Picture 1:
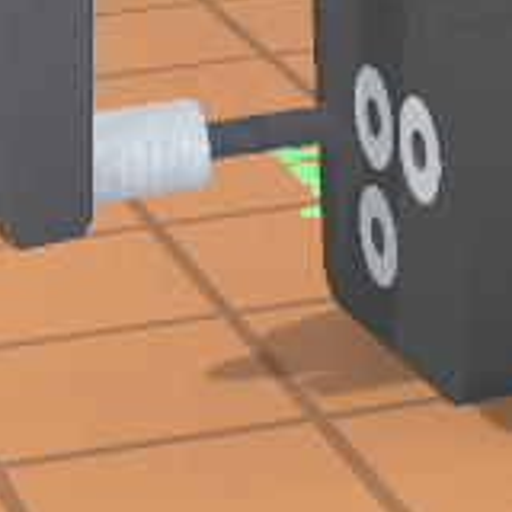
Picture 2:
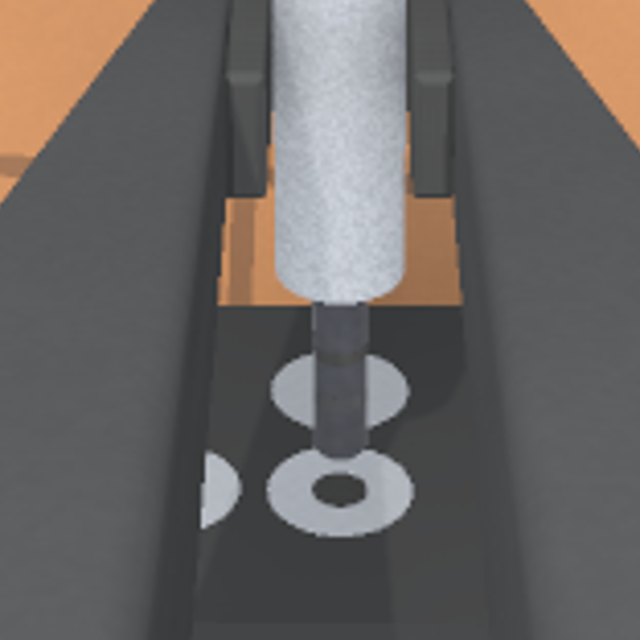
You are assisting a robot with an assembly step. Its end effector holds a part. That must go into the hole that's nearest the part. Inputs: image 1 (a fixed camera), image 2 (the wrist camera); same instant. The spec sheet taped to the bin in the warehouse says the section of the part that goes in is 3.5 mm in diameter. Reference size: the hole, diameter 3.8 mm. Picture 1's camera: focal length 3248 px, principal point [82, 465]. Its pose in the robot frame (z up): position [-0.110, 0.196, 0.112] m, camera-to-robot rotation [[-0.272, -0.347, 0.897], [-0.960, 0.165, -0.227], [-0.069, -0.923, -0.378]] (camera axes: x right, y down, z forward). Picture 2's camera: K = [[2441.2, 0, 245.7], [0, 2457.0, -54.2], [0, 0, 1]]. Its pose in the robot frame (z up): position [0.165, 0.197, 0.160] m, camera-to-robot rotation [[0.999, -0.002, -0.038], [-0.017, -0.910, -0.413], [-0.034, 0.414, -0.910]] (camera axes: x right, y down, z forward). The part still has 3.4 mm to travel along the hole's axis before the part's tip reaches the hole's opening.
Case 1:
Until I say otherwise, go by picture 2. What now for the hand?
It's lined up and straight, so push it straight in.
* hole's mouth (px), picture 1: [373, 117]
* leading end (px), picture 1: [339, 121]
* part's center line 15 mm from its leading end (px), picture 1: [185, 144]
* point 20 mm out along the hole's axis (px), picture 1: [168, 148]
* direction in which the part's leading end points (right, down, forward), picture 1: [0.96, -0.17, 0.23]
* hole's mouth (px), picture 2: [339, 490]
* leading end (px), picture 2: [340, 449]
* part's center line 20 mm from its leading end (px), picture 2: [339, 186]
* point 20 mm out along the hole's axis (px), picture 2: [339, 231]
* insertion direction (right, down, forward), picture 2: [0.02, 0.91, 0.41]
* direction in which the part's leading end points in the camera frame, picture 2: [0.02, 0.91, 0.41]
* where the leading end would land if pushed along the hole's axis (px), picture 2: [340, 491]
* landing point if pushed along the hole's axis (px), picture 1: [373, 116]
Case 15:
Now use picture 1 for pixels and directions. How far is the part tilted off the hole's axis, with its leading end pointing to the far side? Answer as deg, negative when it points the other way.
0
